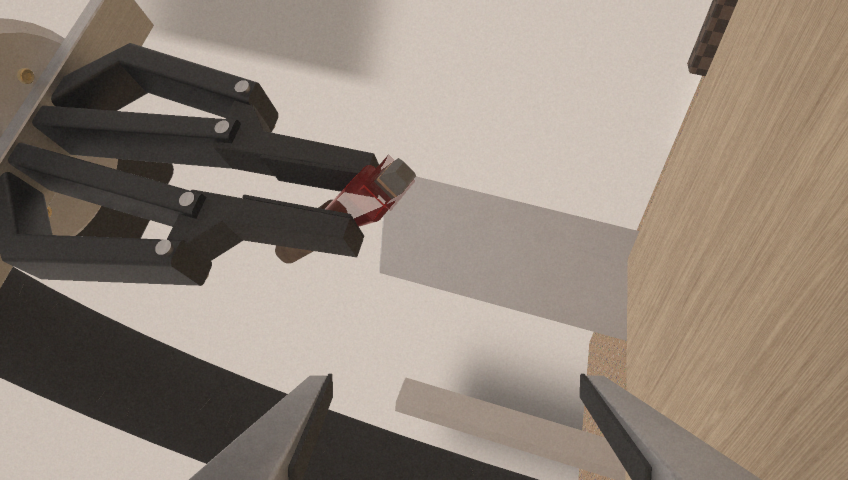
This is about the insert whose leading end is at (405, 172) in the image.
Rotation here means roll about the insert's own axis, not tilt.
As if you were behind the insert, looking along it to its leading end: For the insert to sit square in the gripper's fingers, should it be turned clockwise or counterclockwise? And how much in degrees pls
19° clockwise
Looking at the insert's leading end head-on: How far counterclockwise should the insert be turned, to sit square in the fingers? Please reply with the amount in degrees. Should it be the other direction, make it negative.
19
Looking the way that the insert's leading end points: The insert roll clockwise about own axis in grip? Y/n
No
